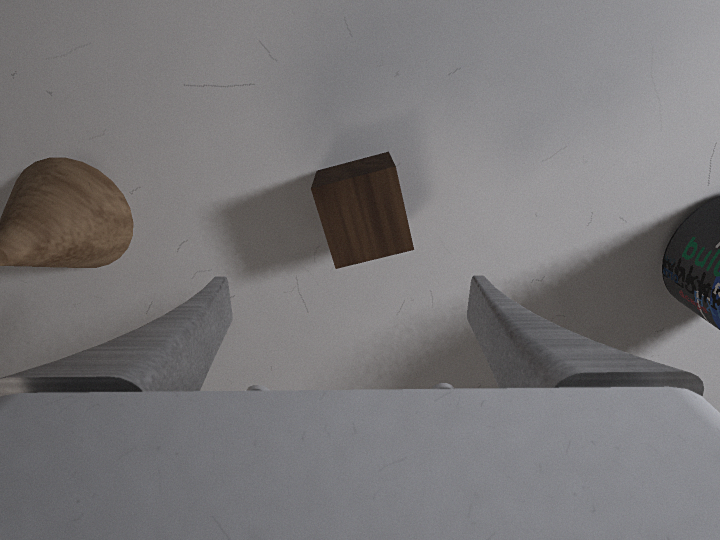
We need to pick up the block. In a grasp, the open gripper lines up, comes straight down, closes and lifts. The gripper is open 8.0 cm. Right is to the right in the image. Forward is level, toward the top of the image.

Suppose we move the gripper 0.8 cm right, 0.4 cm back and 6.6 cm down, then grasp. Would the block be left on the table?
No

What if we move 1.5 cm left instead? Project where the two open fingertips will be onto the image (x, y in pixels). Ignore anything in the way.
(183, 298) and (423, 297)

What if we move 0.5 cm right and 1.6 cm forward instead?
(238, 253) and (488, 252)

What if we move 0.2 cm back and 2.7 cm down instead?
(248, 270) and (451, 269)

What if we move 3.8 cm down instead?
(253, 254) and (446, 254)

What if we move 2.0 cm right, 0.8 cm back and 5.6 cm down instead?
(307, 255) and (480, 255)

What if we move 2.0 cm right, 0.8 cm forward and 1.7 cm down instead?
(295, 256) and (514, 256)

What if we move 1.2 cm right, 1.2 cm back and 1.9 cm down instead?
(278, 302) and (484, 301)
